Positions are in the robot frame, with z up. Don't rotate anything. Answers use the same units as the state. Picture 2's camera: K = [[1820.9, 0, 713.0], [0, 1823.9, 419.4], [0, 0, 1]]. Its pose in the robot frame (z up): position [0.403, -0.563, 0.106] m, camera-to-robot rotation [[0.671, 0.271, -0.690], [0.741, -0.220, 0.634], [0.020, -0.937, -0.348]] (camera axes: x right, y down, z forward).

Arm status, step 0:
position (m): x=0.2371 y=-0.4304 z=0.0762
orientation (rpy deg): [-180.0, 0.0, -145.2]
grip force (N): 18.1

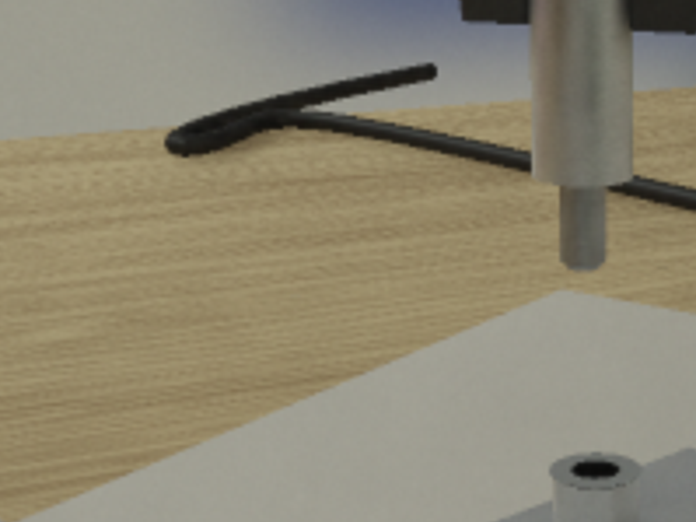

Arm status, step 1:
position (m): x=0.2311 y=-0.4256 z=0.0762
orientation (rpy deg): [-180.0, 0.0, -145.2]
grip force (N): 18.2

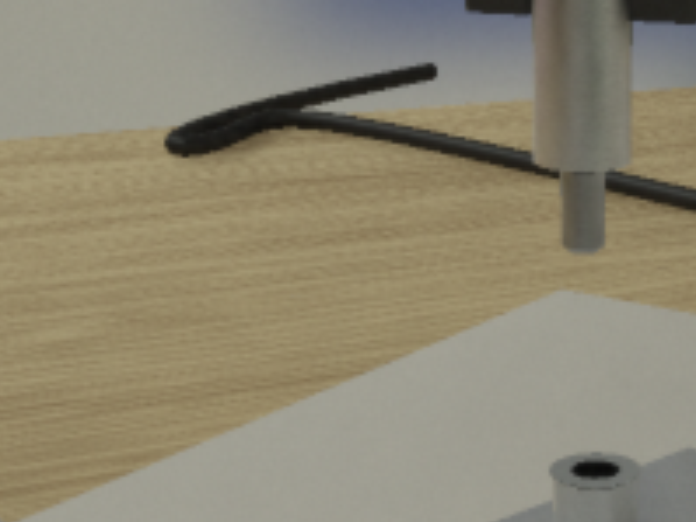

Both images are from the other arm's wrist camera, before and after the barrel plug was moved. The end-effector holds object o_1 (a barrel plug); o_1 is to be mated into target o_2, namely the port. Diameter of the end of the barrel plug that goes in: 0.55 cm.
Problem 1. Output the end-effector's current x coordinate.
0.2311
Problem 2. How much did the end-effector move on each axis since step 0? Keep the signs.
x=-0.0060 y=0.0048 z=0.0000
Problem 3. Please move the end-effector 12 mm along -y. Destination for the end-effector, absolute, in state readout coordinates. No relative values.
x=0.2311 y=-0.4376 z=0.0762
